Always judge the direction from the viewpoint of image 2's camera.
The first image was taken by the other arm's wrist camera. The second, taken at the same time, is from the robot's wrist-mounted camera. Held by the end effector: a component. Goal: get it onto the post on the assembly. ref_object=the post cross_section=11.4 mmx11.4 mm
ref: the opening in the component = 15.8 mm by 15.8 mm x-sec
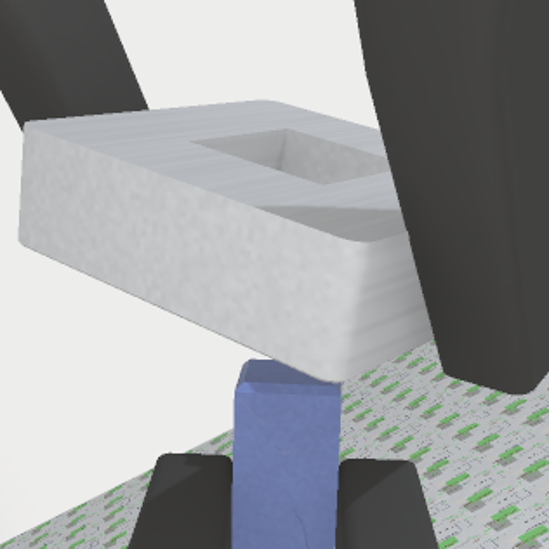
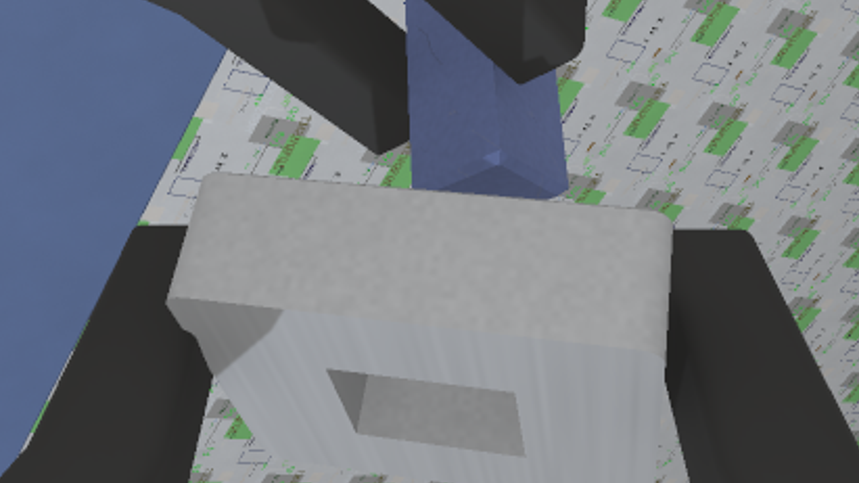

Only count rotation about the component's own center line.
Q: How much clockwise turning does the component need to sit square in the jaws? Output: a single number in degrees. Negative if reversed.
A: 6
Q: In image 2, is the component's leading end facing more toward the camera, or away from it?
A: Away
